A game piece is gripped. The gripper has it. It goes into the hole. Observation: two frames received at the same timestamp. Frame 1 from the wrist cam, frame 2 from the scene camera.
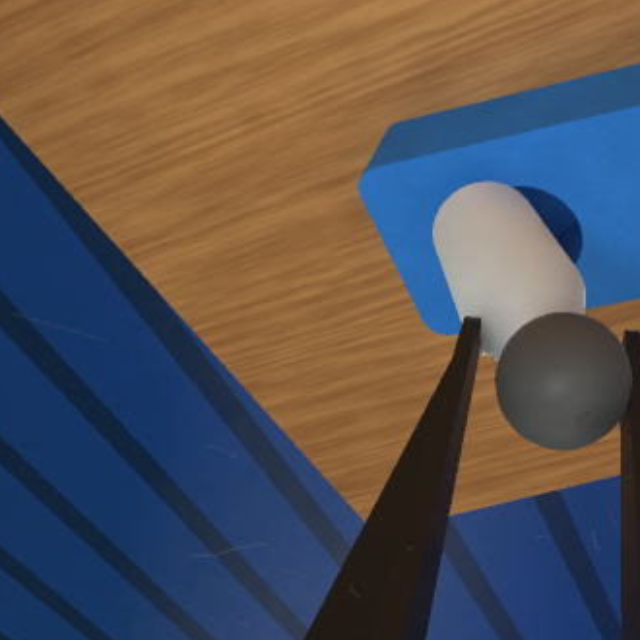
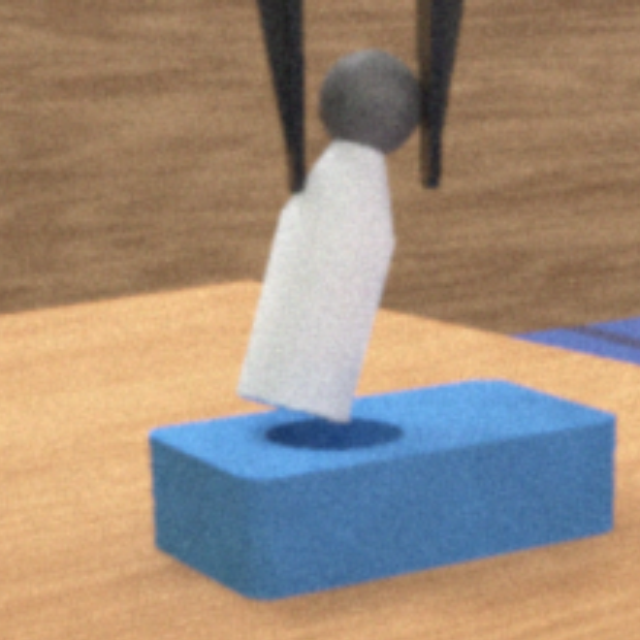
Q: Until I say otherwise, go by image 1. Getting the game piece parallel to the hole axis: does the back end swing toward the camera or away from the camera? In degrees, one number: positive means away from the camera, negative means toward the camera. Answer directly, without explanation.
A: +14
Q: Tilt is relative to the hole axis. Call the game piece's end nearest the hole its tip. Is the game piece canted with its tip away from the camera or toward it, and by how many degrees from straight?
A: Tip away from the camera, 14°
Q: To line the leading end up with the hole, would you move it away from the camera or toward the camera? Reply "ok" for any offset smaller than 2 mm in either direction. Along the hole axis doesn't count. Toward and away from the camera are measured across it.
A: Away
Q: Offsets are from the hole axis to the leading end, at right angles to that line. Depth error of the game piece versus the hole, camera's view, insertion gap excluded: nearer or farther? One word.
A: nearer
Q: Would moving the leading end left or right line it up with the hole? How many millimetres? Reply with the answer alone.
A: Right, 9 mm
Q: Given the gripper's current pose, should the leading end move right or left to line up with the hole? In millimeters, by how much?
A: Right, 9 mm
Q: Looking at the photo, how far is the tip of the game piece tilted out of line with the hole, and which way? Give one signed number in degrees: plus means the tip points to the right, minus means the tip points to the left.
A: -16°
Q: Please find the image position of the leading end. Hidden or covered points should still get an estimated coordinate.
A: (485, 230)
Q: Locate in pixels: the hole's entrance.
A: (521, 239)
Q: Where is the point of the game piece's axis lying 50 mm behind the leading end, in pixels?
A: (542, 340)
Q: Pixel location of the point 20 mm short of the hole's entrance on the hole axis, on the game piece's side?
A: (513, 291)
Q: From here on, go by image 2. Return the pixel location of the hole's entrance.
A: (334, 433)
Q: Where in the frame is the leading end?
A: (291, 410)
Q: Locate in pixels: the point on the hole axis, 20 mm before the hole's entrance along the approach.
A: (332, 334)
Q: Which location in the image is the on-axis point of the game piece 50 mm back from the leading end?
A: (354, 166)
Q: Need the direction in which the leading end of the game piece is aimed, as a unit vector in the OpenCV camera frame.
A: [-0.25, 0.96, 0.11]
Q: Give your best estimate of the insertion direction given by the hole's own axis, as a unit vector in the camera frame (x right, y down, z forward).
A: [0.02, 0.93, 0.36]
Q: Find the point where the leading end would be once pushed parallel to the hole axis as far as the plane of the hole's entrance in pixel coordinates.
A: (292, 431)
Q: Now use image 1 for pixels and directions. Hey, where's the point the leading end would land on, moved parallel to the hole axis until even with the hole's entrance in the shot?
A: (487, 220)
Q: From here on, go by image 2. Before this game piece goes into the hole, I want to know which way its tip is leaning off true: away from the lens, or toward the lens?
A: Toward the lens
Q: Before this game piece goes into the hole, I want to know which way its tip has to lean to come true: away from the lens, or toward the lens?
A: Away from the lens
